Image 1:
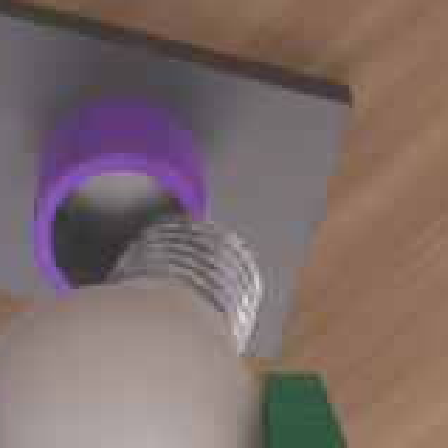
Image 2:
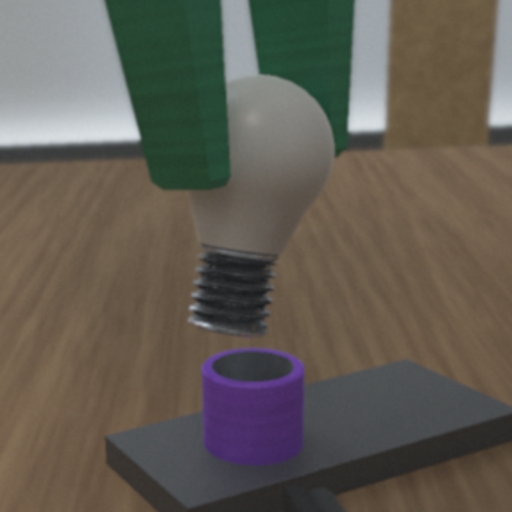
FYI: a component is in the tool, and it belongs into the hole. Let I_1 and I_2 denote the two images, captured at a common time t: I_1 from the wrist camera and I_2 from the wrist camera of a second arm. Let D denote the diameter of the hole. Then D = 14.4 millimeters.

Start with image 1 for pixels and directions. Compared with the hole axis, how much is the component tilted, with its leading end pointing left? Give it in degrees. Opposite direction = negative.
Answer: -15
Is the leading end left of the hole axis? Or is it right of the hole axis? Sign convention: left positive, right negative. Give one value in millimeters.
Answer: -6.9
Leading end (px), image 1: (192, 277)
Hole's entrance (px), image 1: (120, 238)
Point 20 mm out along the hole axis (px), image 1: (122, 336)
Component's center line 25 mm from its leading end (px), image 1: (127, 413)
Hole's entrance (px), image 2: (252, 365)
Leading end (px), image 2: (226, 329)
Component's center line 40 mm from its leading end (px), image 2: (265, 90)
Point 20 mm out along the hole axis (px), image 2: (252, 257)
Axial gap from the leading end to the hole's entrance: 8.9 mm
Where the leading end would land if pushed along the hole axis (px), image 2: (227, 377)
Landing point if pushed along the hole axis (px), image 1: (189, 236)
